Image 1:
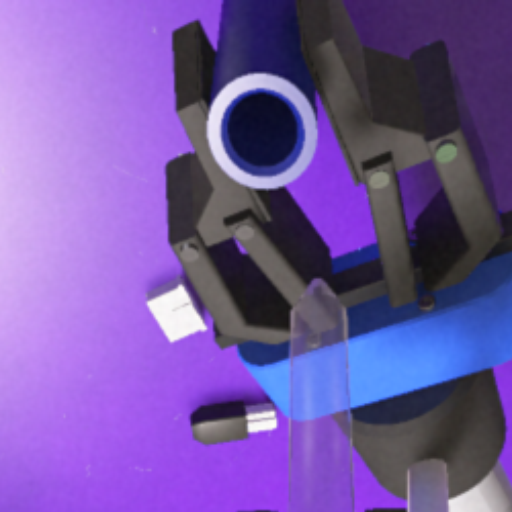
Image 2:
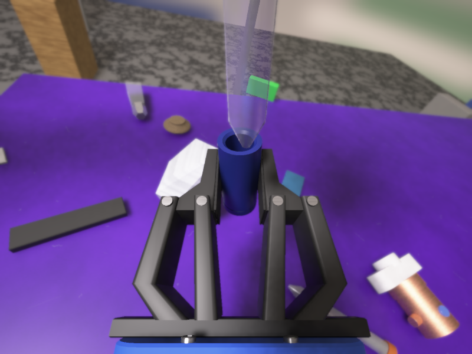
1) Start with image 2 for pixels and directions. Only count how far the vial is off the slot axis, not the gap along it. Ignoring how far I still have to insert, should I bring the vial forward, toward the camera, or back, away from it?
I should bring it back.
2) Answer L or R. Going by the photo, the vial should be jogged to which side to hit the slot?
L
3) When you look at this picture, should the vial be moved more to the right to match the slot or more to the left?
left
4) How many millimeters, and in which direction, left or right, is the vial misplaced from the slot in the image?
2.5 mm, right
